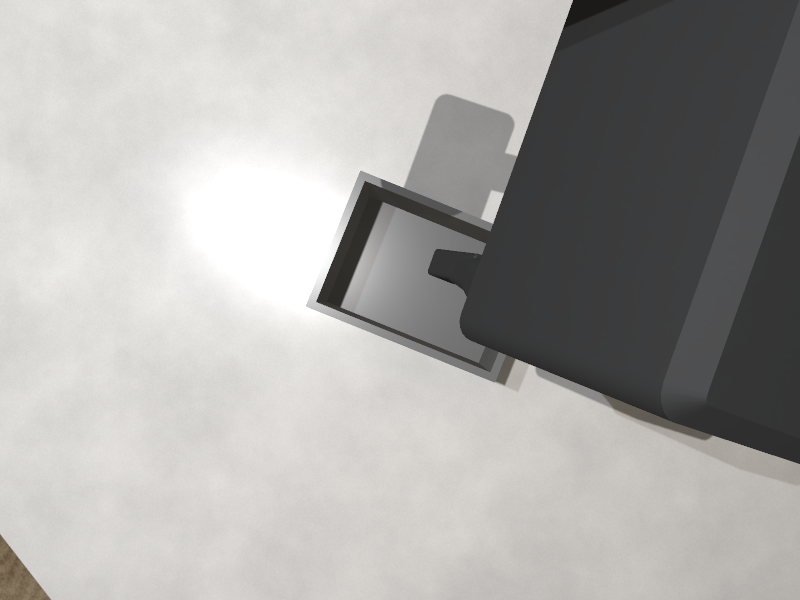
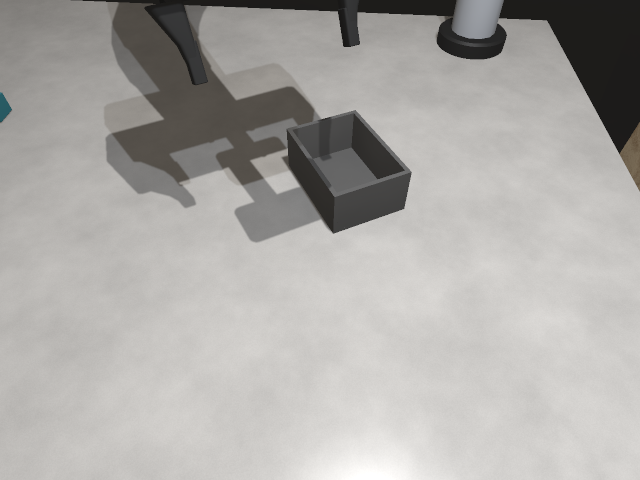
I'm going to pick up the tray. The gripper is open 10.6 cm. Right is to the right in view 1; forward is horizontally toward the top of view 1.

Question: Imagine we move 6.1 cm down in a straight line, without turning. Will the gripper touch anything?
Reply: No
